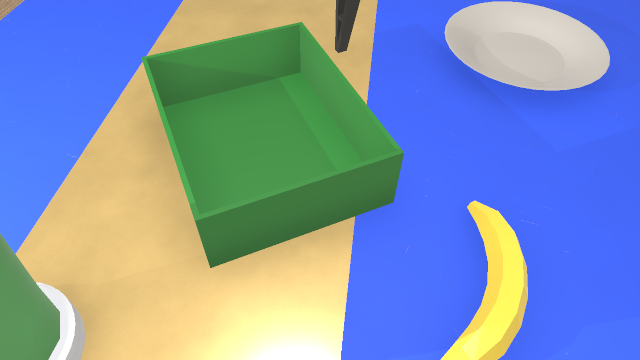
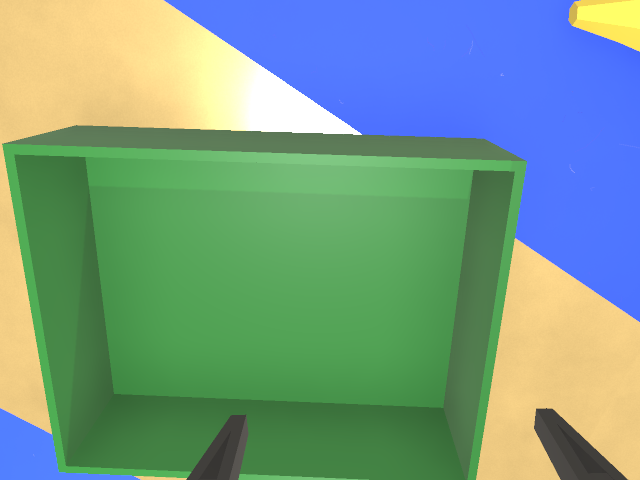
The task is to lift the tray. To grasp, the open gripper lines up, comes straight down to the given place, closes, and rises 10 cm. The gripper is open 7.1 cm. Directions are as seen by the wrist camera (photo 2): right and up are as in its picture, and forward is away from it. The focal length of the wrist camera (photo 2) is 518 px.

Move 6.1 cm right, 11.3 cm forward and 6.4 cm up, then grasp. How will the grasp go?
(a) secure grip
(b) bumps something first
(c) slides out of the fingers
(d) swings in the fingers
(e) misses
a
